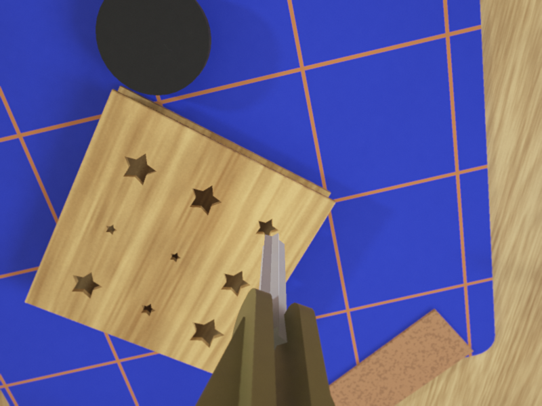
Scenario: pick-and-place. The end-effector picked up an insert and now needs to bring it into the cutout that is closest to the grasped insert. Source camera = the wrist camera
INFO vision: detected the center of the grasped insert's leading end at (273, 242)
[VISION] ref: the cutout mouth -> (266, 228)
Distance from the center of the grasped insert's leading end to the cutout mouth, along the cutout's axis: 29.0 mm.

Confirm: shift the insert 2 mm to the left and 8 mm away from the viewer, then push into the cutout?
No. Tilt the insert's rear end 4° to the right and 3° away from the viewer, pivoting on its tip. Then make that move, and push it straight in.
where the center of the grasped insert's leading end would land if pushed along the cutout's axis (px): (268, 210)
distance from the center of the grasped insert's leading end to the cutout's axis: 8 mm
